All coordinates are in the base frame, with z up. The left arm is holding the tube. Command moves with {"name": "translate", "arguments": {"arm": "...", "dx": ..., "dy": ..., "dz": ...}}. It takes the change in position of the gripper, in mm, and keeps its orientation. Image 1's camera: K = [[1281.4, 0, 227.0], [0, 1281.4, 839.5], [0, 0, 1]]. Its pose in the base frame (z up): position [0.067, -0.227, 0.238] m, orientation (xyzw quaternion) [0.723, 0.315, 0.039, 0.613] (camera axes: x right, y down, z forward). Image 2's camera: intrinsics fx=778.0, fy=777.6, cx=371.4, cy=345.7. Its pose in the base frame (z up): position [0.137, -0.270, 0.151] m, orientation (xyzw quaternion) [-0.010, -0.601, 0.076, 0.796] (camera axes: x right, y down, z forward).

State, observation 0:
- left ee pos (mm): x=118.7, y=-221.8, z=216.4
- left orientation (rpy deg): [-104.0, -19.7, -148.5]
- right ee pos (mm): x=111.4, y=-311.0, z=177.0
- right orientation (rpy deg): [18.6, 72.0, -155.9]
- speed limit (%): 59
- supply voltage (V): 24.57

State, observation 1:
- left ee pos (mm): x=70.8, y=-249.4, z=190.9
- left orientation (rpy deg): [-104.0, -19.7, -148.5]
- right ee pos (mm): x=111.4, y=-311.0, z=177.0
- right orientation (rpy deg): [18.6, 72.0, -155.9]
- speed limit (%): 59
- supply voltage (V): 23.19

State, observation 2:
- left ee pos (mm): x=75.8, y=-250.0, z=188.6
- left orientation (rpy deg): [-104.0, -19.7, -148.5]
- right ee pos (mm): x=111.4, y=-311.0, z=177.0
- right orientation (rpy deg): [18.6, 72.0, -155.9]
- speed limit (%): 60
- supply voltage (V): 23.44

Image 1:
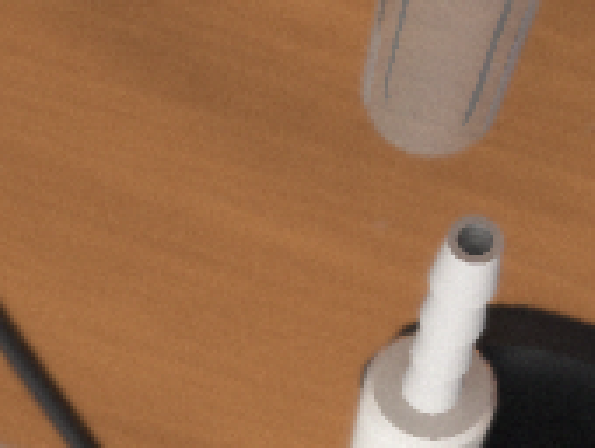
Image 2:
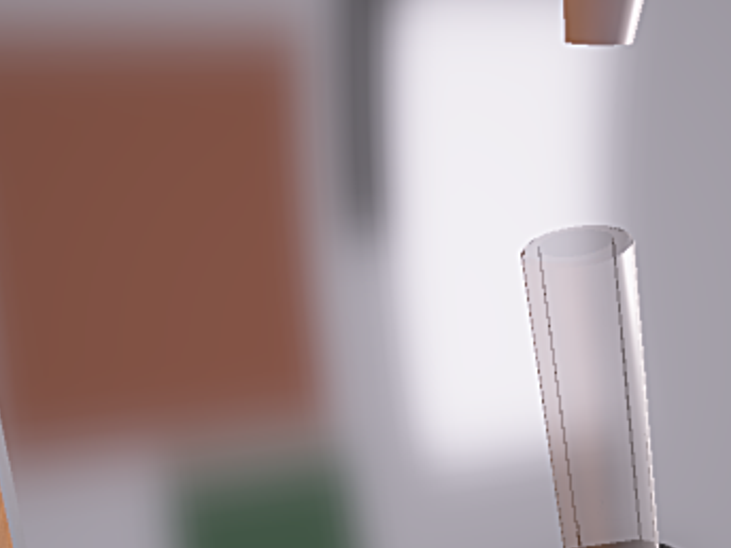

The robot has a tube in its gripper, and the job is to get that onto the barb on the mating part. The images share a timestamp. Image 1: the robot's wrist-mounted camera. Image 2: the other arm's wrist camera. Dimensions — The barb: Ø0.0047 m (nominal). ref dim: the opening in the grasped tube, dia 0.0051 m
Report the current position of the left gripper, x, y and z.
x=75.8, y=-250.0, z=188.6
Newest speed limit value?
60%
